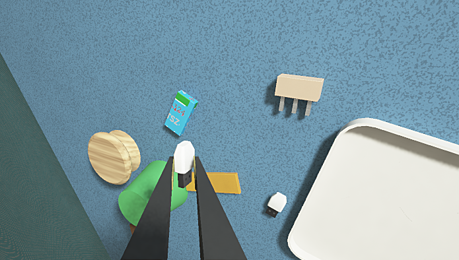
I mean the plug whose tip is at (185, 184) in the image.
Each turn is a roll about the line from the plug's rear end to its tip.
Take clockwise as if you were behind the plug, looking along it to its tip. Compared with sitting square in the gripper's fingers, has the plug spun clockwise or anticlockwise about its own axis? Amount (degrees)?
Clockwise, 30.4°
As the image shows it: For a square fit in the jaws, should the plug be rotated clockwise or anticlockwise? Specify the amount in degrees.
Anticlockwise, 30.4°
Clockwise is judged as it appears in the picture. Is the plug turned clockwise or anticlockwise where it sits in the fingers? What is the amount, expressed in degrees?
Clockwise, 30.4°
